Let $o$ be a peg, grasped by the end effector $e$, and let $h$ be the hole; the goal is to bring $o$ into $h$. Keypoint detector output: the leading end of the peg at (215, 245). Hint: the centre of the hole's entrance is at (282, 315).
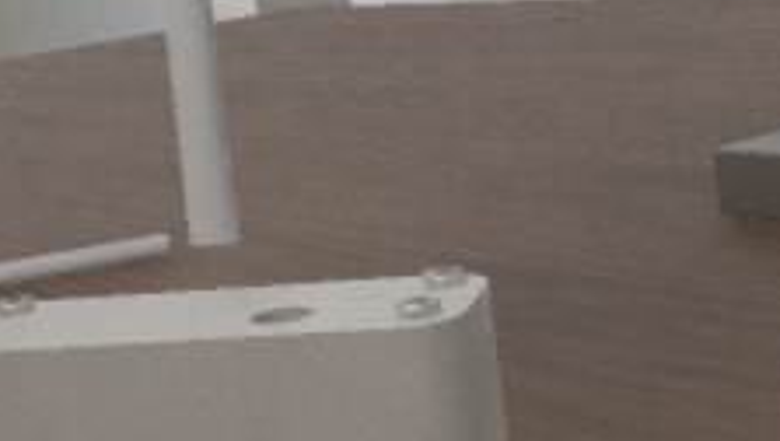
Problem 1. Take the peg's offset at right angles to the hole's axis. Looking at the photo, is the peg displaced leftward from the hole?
Yes

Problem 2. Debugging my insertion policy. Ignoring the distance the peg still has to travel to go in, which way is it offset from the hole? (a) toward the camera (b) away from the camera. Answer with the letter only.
b

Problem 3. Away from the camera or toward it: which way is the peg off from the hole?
away

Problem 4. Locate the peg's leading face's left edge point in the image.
(194, 248)

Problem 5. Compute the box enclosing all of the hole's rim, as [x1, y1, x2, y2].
[249, 306, 314, 324]

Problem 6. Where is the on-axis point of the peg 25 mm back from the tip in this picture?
(191, 40)

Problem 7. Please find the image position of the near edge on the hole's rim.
(283, 323)

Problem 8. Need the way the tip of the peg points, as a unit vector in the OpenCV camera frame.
[0.12, 0.99, -0.02]

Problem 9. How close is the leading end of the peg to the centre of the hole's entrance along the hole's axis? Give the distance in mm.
9 mm

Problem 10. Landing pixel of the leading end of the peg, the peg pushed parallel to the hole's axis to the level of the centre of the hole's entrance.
(225, 318)

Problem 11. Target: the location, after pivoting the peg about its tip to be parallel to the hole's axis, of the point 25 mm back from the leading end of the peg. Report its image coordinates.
(186, 41)
